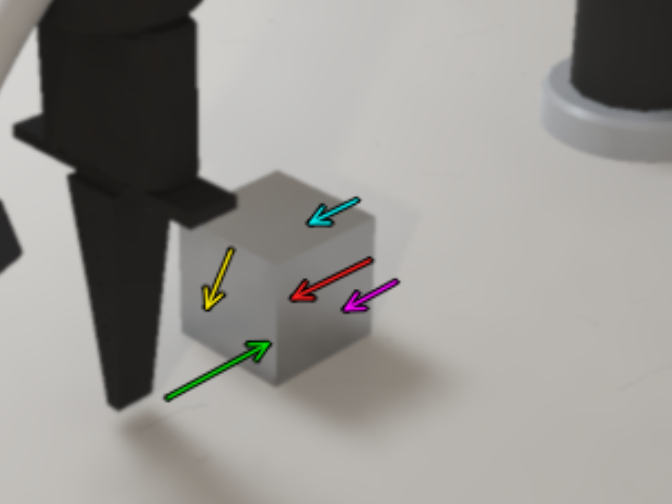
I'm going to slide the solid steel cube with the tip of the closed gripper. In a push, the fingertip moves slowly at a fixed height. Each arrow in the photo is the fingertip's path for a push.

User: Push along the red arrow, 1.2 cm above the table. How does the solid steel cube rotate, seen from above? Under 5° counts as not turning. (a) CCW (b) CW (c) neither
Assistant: c
